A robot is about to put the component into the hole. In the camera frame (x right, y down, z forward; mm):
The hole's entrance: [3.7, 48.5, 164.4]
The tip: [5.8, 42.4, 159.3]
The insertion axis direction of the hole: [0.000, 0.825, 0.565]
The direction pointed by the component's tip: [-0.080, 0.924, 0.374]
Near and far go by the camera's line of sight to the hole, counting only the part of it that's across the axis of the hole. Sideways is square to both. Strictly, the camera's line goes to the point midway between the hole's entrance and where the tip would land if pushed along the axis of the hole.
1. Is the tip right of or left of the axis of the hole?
Right
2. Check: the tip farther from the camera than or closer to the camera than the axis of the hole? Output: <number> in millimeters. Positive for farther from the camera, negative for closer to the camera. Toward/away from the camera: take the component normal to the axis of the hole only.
-0.6
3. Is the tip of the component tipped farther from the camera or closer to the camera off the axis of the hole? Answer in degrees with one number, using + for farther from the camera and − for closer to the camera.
-13
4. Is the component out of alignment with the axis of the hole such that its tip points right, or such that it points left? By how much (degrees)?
4° left
